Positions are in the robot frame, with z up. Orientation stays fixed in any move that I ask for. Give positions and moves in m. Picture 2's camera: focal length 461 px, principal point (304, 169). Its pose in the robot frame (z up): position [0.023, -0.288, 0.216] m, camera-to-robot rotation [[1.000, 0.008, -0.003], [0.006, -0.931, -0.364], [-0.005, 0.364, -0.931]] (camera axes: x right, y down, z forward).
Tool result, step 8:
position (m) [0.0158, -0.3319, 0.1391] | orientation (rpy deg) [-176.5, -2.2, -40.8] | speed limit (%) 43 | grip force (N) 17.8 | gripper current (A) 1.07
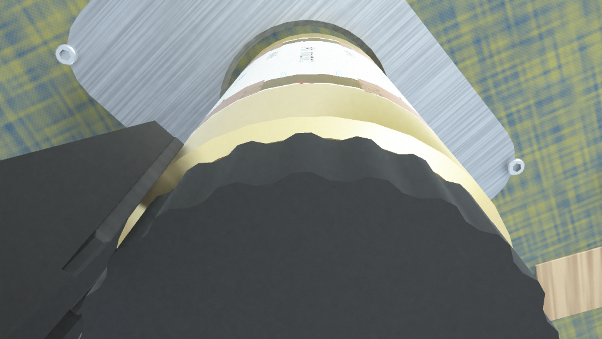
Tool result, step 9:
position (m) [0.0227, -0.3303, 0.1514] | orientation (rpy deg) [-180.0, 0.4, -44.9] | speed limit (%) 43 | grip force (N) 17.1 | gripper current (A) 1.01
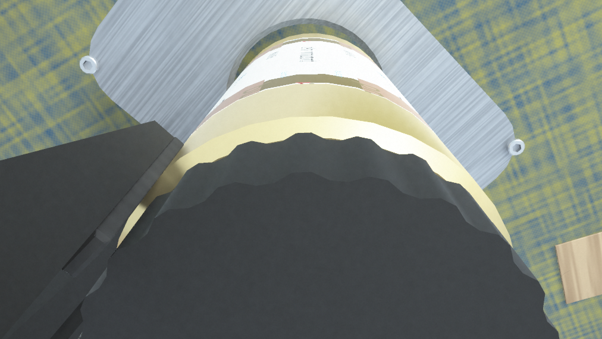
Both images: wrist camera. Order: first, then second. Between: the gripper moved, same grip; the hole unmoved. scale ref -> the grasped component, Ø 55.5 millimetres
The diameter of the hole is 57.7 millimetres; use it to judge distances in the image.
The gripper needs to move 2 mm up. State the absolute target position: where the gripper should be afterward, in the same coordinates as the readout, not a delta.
[0.0227, -0.3303, 0.1534]
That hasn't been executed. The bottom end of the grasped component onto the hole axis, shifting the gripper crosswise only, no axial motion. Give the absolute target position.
[0.0208, -0.3297, 0.1514]
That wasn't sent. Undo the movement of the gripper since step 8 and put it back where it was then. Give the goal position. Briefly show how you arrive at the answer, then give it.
Now at [0.0227, -0.3303, 0.1514]
Move by [-0.0069, -0.0016, -0.0123]
x: 0.0227 - 0.0069 = 0.0158
y: -0.3303 - 0.0016 = -0.3319
z: 0.1514 - 0.0123 = 0.1391
Answer: [0.0158, -0.3319, 0.1391]
